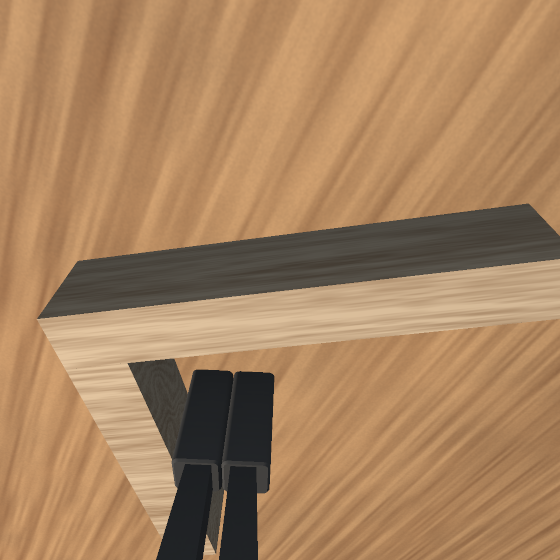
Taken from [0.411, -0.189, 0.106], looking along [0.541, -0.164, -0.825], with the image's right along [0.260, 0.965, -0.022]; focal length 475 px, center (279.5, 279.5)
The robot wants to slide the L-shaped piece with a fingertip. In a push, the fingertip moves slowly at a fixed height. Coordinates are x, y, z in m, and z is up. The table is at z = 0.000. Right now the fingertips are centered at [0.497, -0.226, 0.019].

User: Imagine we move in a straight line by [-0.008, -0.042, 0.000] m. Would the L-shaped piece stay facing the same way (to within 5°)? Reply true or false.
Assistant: true

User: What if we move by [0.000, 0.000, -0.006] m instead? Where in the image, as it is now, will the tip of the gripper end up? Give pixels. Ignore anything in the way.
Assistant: [236, 369]

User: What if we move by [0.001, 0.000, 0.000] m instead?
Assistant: [235, 387]

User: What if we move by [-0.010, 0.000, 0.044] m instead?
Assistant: [189, 537]

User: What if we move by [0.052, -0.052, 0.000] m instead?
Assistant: [135, 516]
